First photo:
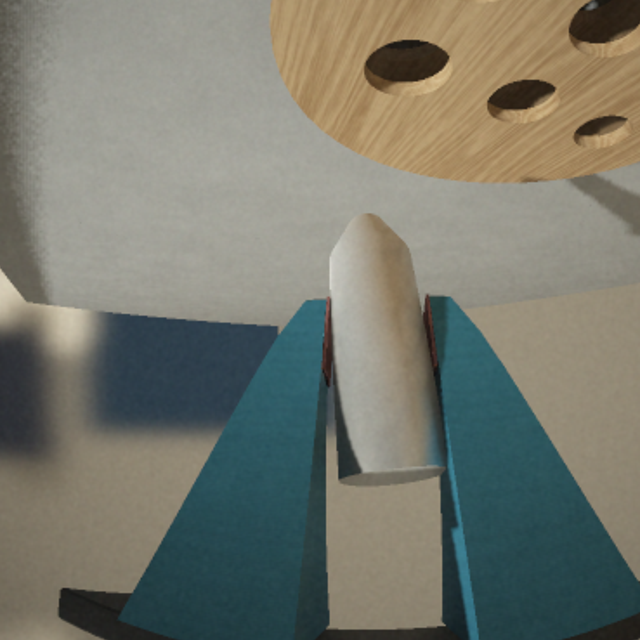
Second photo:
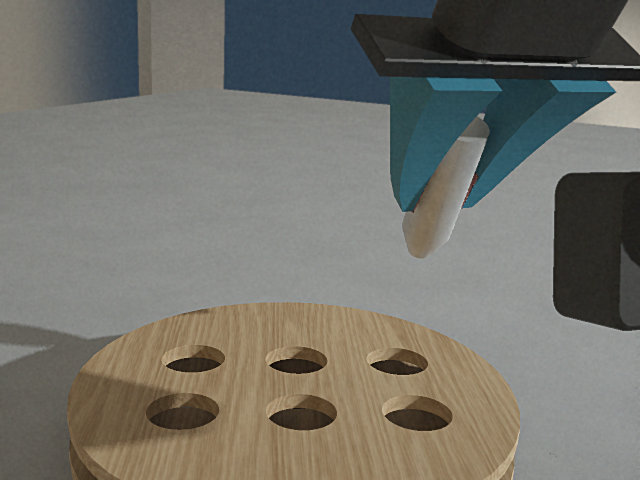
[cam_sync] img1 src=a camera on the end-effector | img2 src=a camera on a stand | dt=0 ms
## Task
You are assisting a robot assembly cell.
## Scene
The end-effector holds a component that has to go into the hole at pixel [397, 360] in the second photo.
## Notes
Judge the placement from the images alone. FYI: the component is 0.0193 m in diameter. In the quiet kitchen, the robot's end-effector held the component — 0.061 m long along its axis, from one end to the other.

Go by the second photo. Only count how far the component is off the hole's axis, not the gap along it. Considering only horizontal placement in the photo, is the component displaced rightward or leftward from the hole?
It's displaced rightward.

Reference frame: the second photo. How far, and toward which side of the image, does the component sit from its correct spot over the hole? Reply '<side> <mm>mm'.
right 4.5mm

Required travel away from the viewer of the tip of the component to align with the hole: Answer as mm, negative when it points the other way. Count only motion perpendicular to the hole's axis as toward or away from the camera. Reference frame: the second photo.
-16.5

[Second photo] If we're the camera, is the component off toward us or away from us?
away from us

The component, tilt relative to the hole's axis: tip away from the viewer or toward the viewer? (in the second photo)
away

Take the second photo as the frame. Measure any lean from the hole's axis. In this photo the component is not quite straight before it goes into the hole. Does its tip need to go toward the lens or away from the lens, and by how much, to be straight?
Toward the lens, 25.4°

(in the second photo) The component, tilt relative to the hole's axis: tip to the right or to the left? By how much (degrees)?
10.1° left

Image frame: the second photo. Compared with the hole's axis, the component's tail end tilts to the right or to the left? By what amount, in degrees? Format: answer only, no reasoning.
10.1° right

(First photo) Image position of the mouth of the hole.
[408, 70]

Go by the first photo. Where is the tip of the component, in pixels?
[366, 226]

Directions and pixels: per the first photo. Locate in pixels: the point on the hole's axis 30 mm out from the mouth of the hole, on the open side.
[416, 164]

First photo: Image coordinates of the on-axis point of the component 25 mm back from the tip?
[375, 308]

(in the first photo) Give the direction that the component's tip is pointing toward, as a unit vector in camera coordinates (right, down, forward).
[-0.09, -0.77, 0.63]

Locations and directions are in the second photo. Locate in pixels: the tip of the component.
[418, 250]

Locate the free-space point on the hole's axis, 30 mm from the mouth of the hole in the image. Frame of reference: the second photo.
[403, 289]

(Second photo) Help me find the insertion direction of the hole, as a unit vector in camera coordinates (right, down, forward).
[-0.05, 0.96, 0.29]

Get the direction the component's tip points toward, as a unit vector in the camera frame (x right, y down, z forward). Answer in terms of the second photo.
[-0.16, 0.72, 0.68]

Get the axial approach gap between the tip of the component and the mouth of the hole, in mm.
41.4

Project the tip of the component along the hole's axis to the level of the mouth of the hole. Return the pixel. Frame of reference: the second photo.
[410, 345]

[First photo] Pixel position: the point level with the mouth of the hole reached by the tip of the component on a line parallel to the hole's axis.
[363, 96]

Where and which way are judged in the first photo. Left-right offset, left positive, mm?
13.1 mm

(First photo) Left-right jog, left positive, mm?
-13.1 mm
